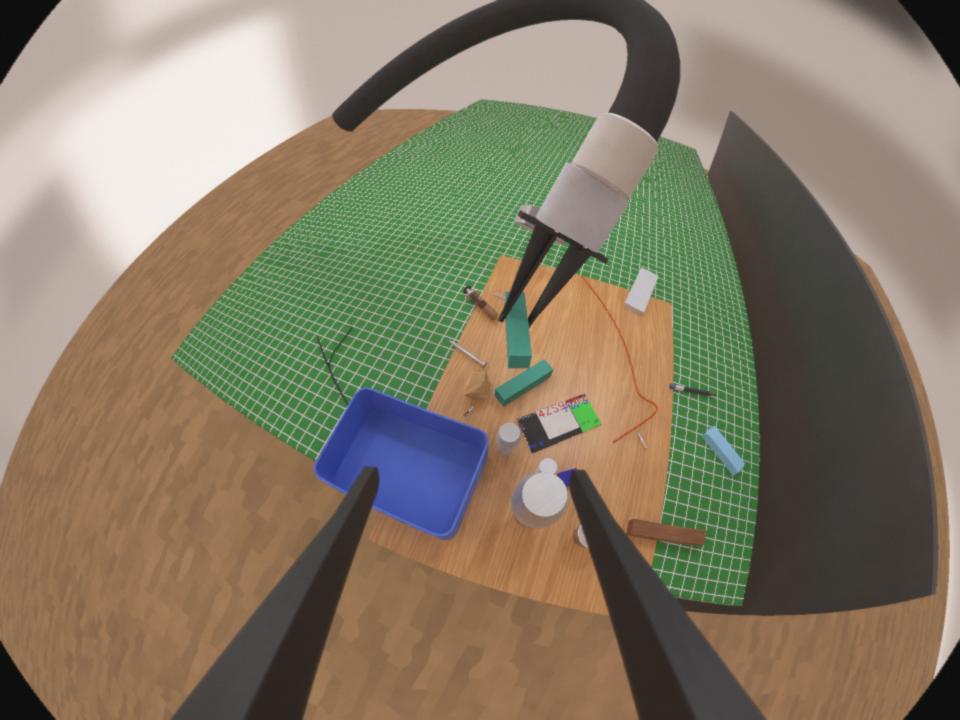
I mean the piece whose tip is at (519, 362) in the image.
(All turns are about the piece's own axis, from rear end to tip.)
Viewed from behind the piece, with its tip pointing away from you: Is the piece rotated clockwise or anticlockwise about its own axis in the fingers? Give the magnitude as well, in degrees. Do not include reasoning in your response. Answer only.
Clockwise, 26°
